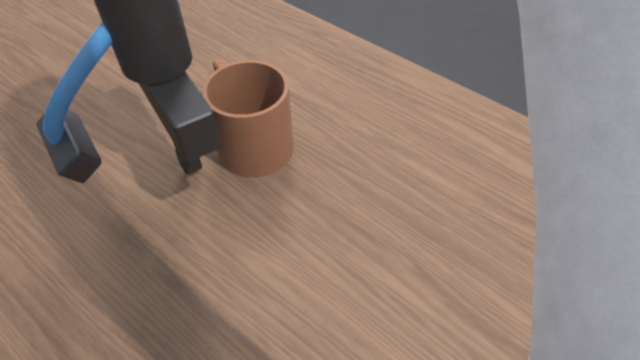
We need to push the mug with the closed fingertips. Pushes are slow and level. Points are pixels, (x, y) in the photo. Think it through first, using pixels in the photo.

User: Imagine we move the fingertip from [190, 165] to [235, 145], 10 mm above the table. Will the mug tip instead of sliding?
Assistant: Center of mass: [249, 120]
The push is 10 mm up, and the edge of the base is 38 mm past the center of mass.
Tipping takes table friction over about 3.8, and most tables have less.
Answer: No
